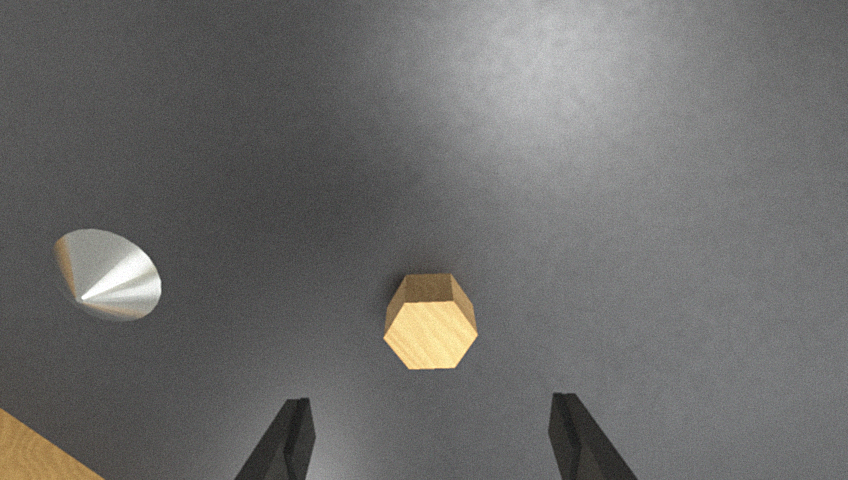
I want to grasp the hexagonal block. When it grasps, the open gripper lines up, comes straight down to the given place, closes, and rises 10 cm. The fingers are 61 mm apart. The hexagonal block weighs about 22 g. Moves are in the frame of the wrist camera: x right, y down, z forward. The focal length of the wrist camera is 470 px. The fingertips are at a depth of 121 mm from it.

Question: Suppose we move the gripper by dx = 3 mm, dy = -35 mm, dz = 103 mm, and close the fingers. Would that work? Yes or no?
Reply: No

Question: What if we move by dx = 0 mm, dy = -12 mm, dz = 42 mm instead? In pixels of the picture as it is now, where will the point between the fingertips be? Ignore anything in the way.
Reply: (429, 333)
